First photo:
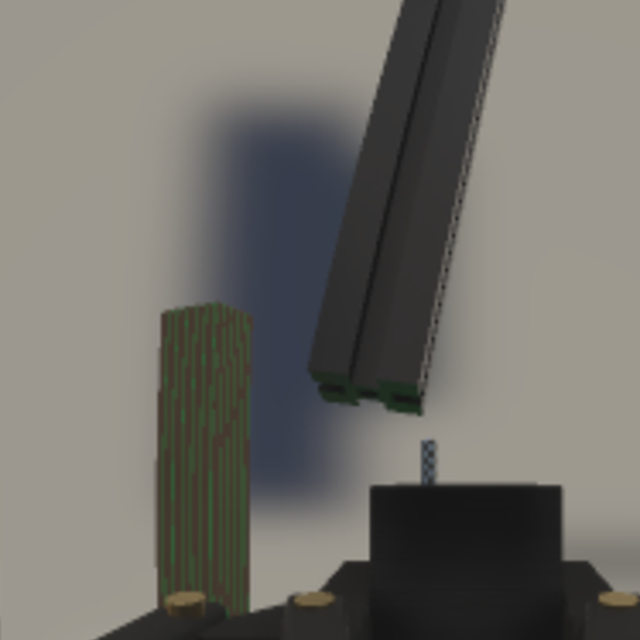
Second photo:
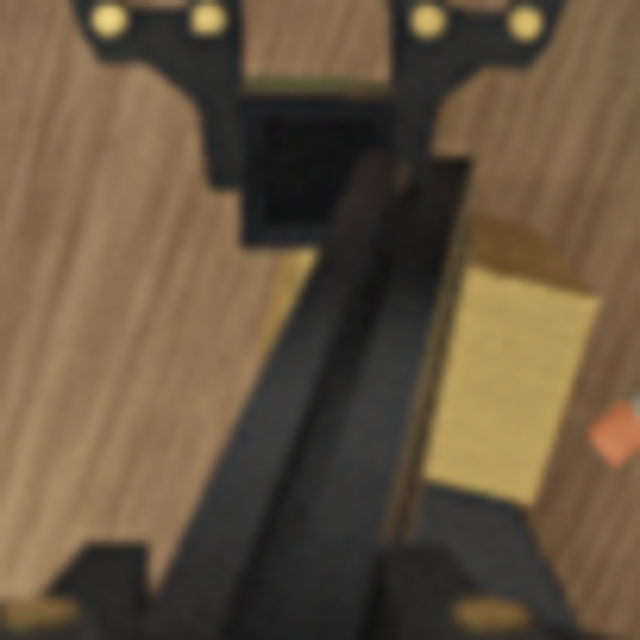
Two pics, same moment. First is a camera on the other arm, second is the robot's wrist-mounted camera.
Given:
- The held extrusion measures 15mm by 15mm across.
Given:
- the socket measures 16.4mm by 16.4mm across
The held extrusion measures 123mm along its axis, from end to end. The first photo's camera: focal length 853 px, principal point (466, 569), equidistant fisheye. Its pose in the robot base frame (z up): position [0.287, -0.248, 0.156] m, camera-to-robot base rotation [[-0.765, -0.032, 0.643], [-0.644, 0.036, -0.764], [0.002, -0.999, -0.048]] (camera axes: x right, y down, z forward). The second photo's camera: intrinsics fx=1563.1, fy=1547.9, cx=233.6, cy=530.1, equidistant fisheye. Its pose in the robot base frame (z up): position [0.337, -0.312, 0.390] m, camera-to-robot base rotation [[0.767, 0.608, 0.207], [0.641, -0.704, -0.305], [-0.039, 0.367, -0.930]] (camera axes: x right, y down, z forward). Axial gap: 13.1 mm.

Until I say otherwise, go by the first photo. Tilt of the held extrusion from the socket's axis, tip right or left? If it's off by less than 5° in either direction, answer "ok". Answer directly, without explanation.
left
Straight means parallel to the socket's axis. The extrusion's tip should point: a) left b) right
b
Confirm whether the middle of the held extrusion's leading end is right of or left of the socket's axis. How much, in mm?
left, 13.5 mm
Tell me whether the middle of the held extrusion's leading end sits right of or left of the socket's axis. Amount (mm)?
left, 13.5 mm
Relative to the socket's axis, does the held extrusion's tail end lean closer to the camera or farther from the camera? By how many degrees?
farther, 9°
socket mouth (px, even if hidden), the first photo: (466, 487)
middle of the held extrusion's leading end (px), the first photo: (368, 393)
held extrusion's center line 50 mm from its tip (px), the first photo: (432, 102)
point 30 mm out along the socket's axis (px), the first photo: (466, 270)
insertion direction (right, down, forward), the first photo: [0.00, 1.00, 0.06]
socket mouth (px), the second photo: (318, 173)
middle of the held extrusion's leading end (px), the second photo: (418, 204)
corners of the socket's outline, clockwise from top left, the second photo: (262, 118), (375, 119), (373, 228), (262, 227)
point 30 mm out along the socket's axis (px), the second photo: (321, 203)
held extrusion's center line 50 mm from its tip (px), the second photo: (374, 339)
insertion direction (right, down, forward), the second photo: [0.04, -0.35, 0.93]
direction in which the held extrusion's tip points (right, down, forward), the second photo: [0.20, -0.49, 0.85]
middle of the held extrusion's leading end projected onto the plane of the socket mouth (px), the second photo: (411, 191)
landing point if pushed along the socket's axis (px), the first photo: (367, 488)
